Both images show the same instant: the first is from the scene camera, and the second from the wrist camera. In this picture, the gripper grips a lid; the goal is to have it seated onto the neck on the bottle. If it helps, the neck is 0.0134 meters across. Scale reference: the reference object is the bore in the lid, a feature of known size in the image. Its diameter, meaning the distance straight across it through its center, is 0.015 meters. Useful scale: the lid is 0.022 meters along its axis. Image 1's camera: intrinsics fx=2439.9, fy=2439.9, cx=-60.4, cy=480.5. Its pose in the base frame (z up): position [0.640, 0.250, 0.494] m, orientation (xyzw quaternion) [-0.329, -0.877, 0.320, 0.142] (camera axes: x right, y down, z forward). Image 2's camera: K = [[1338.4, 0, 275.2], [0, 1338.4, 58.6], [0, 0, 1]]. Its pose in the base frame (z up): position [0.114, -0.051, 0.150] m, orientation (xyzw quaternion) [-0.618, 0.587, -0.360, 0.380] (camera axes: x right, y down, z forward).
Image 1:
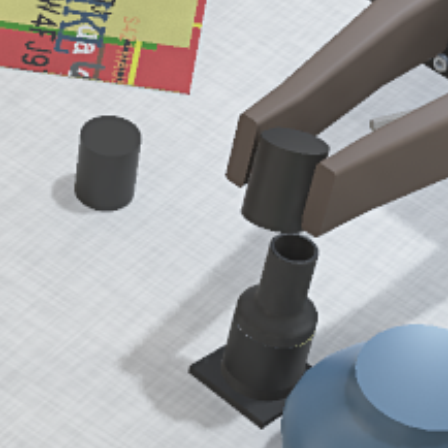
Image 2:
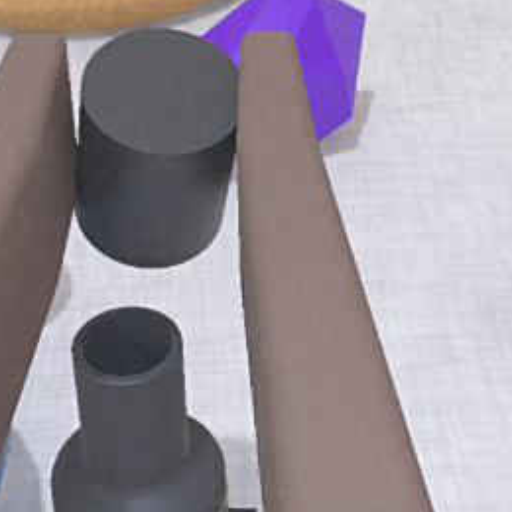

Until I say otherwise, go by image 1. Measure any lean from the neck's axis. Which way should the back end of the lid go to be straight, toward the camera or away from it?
Toward the camera, by 18°.
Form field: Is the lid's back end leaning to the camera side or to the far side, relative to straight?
The back end leans 18° to the far side.
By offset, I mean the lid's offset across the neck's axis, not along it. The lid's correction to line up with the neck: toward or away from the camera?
Away
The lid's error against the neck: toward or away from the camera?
Toward
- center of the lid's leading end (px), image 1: (274, 219)
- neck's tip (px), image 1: (294, 247)
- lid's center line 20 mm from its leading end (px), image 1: (293, 148)
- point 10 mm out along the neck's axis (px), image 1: (302, 219)
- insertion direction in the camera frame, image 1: [-0.10, 0.69, 0.71]
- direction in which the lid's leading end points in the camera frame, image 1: [-0.19, 0.87, 0.46]
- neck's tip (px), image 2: (126, 342)
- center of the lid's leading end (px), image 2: (149, 206)
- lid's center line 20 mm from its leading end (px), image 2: (162, 101)
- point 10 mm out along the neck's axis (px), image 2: (121, 279)
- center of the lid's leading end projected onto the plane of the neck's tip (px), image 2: (155, 288)
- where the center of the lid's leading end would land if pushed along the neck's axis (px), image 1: (264, 257)
